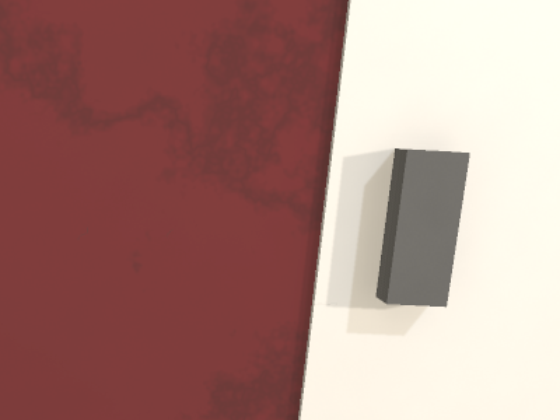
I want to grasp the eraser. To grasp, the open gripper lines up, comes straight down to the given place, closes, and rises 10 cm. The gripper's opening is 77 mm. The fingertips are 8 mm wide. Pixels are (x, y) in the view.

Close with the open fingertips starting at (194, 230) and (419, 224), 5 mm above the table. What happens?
A finger hits the eraser on the way in.
